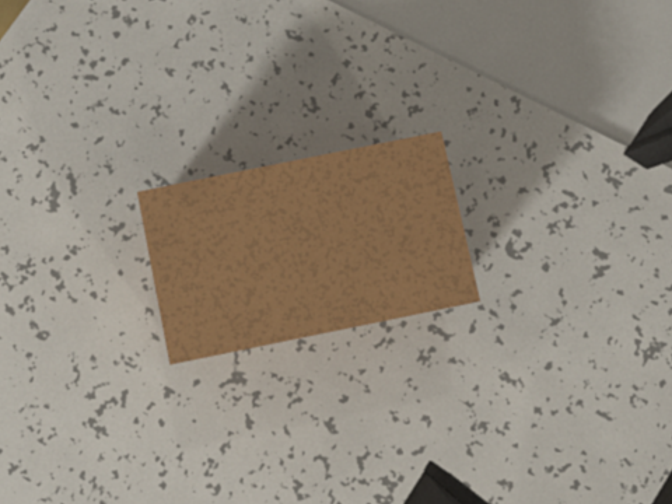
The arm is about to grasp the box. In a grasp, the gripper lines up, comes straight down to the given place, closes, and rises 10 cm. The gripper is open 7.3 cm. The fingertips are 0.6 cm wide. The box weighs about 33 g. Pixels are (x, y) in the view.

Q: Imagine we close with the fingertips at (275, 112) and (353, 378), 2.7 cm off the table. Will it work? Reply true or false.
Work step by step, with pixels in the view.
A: Way in: clear.
The fingers overlap it by 1.2 cm from their tips.
Width at the pads: 4.3 cm
Once gripped, the pads press on it head-on.
Weight: about 33 g
Center of mass: (302, 251), 0.3 cm horizontally from the middle of where it's gripped
The pads can hold that.
Answer: true
